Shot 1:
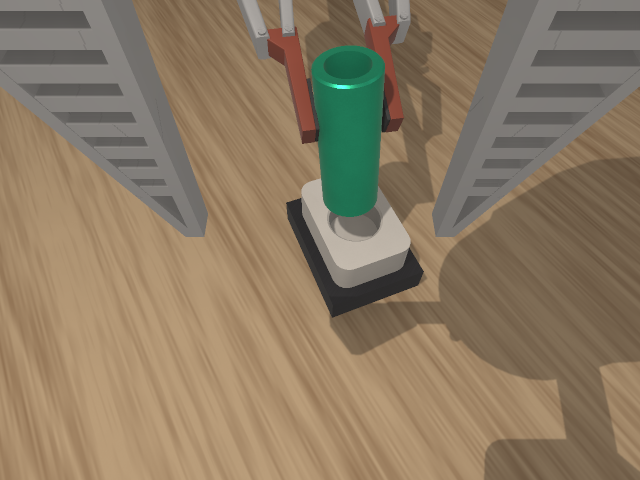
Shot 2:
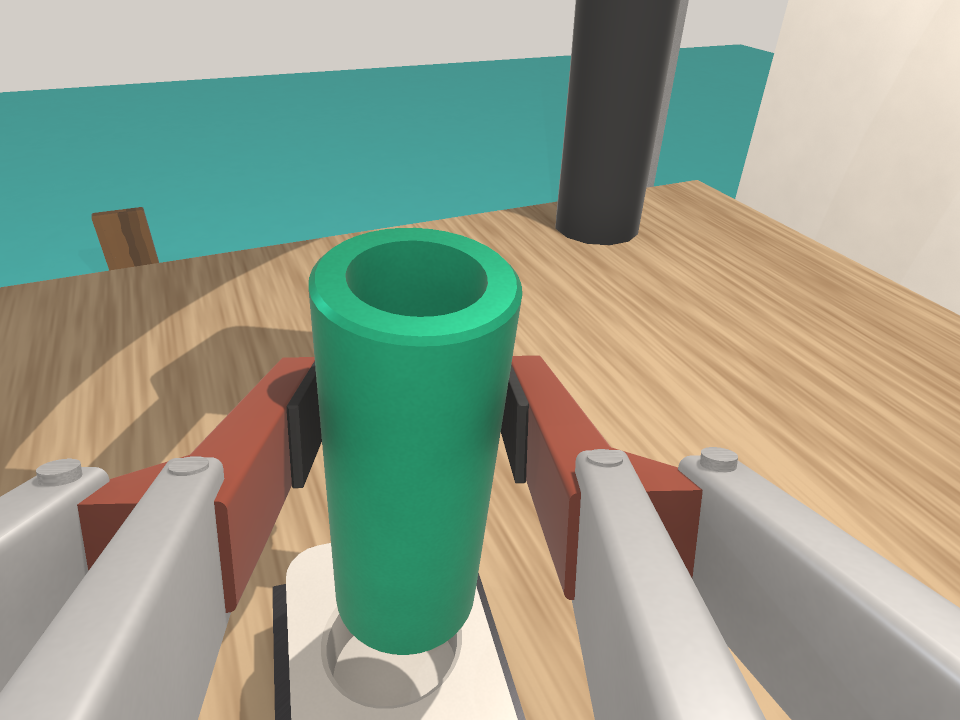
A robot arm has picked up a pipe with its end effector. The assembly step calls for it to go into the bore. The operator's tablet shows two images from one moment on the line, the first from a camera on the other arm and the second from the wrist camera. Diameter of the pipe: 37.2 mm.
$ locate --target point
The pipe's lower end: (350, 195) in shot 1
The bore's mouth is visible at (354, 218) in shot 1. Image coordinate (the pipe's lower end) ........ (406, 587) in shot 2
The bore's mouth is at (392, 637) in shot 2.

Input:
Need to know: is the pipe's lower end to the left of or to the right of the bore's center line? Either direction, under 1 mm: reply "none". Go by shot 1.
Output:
left
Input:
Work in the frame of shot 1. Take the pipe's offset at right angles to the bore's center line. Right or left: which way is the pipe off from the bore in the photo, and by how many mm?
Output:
Left, 5.2 mm
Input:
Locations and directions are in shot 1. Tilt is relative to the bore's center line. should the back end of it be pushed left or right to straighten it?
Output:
right
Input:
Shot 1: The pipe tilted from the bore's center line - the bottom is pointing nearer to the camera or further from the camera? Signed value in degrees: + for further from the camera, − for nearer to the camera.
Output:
-2
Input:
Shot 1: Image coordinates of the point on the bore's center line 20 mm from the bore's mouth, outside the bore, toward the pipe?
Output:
(357, 201)
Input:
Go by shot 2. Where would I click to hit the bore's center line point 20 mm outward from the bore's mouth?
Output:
(388, 596)
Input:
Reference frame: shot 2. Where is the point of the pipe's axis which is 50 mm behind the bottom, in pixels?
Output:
(410, 462)
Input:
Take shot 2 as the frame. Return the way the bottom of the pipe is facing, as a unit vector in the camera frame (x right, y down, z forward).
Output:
[-0.09, 0.77, 0.63]
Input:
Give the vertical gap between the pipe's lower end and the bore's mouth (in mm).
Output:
25.4 mm
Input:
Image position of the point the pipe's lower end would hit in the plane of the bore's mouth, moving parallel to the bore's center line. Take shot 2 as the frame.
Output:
(409, 640)
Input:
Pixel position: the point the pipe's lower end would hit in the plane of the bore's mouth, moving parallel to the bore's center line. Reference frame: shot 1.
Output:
(347, 217)
